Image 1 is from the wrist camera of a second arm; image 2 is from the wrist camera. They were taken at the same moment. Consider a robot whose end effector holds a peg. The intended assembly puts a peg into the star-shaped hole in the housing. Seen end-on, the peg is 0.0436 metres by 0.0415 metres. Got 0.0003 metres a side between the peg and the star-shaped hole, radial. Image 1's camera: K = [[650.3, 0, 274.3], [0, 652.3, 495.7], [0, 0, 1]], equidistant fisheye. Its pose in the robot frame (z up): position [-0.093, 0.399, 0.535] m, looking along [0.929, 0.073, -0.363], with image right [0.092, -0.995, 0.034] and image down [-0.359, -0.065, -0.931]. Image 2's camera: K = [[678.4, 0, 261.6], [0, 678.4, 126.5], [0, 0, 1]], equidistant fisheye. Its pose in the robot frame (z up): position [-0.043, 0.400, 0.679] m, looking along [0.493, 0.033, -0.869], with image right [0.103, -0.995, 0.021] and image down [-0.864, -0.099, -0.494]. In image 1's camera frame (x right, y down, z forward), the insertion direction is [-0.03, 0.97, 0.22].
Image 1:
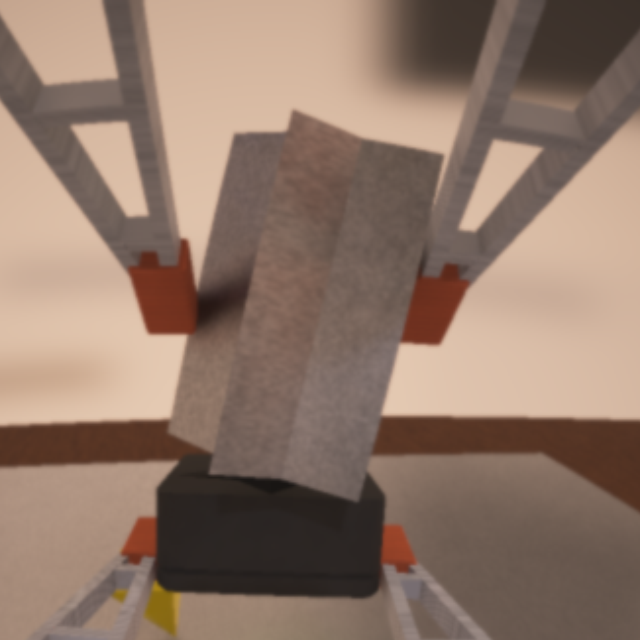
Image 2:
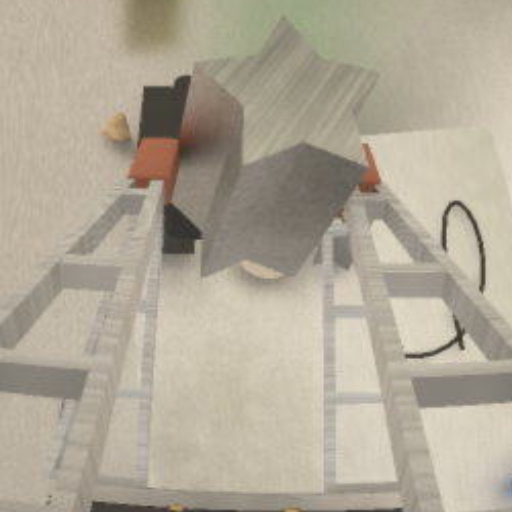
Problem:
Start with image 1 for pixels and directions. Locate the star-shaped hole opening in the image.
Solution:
(271, 472)
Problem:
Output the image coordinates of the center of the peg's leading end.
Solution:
(273, 460)
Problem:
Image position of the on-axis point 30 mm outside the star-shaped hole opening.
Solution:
(275, 356)
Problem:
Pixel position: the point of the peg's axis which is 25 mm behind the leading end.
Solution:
(302, 338)
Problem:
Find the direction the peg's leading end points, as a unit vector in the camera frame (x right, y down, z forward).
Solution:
[-0.22, 0.93, 0.28]
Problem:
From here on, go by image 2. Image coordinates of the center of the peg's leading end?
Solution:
(241, 220)
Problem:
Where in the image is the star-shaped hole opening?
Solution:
(244, 136)
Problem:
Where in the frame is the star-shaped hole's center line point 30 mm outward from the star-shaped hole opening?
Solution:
(244, 76)
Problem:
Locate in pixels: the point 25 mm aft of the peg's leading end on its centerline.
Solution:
(259, 178)
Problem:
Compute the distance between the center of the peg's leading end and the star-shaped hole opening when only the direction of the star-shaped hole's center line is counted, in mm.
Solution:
9.6
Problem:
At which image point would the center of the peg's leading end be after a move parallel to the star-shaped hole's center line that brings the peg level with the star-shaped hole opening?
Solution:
(241, 235)
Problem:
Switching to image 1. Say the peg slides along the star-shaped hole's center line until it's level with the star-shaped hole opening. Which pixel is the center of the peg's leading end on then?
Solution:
(271, 507)
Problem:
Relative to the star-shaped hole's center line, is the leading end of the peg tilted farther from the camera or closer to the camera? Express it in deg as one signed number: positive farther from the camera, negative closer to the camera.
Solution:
4
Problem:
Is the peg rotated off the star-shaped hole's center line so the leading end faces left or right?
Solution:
left
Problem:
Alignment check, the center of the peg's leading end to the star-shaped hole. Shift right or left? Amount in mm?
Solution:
0.3 mm left
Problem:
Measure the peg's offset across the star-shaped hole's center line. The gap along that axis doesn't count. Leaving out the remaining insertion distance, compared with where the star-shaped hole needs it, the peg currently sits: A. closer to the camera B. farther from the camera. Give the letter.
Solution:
A
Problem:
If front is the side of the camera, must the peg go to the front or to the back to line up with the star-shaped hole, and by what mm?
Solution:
To the back, 38.0 mm.
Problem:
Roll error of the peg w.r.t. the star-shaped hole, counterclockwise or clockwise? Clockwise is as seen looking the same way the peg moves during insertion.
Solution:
clockwise
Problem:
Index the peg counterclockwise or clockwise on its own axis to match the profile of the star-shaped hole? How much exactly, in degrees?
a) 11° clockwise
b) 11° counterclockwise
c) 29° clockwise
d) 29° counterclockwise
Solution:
d
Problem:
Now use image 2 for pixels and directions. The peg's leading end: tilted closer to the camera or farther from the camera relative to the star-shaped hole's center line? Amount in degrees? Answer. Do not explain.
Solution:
4° farther
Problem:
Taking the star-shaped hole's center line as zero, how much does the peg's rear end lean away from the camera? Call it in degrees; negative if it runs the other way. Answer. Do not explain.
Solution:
-4
